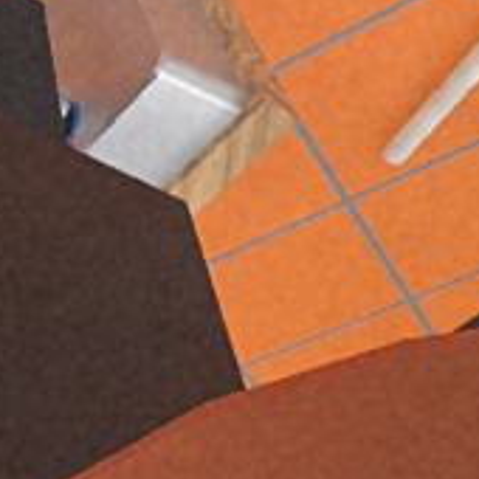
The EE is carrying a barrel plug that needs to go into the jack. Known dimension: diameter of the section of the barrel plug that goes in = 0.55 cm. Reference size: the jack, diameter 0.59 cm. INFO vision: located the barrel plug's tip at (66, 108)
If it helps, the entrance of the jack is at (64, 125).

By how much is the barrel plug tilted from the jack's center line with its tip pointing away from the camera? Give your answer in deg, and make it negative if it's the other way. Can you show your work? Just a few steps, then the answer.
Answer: Tip at (66, 108)
10 mm back along its center line: (17, 84)
If it were straight, that would be at (19, 88)
The difference has a component of 3.3 px away from the camera
At about 2.6 px/mm, that's 3.3 / 2.6 = 1.3 mm
Its back end leans asin(1.3 / 10) = 7° that way, so its tip points towards the camera
So: -7
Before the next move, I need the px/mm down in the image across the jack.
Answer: 5.8
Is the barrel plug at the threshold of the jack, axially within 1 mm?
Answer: yes
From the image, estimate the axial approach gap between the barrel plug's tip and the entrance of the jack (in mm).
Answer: 0.6
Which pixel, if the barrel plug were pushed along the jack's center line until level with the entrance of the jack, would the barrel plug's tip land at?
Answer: (69, 109)
